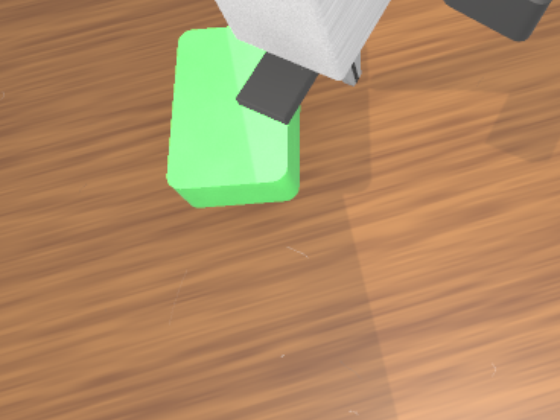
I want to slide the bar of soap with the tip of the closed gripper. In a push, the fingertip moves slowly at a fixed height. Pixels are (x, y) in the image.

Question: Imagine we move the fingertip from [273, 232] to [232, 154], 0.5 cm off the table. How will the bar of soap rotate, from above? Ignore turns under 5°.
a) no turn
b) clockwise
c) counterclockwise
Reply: b
